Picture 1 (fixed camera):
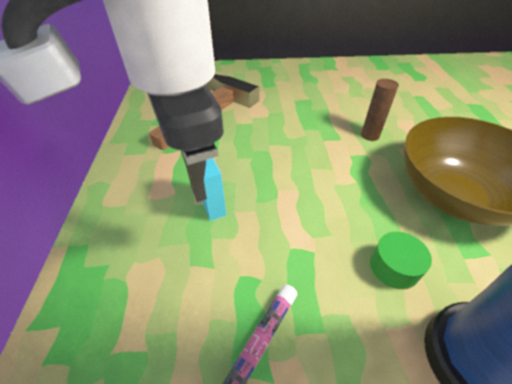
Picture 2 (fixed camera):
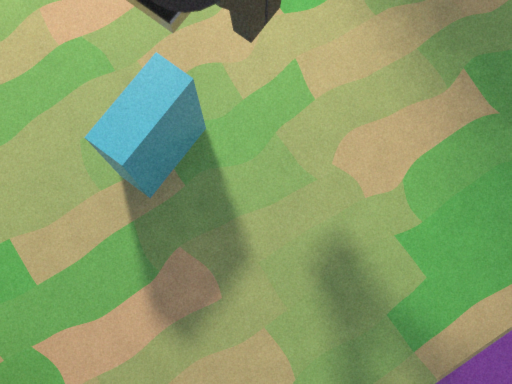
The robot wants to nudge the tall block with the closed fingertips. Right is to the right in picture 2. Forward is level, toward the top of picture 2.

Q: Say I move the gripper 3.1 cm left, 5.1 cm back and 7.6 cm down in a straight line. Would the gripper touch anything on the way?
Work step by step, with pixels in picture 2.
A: Path of the gripper's tip: (256, 18) to (198, 178)
Height above the table: 8.7 cm to 1.1 cm
Nothing is in the way.
Answer: No
